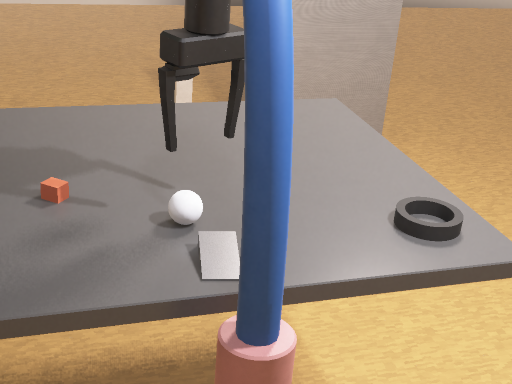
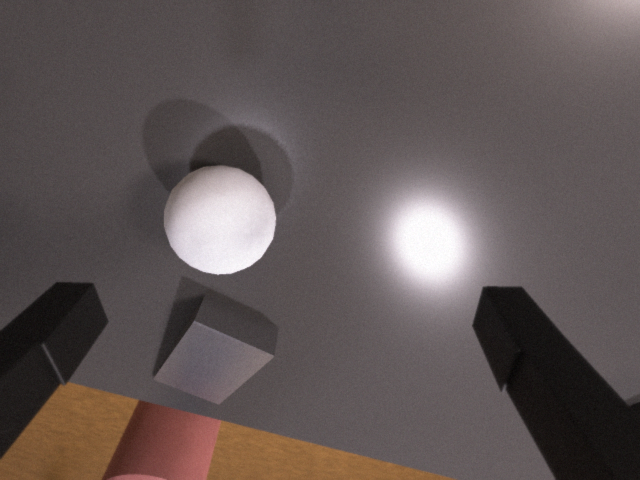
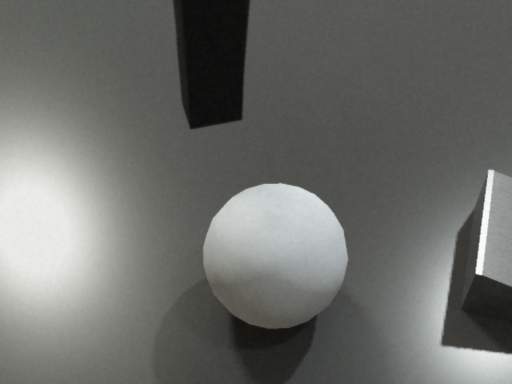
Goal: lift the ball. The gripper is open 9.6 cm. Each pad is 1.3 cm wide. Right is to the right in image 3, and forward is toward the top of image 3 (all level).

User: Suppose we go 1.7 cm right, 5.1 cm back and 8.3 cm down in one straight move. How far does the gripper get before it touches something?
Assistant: All the way
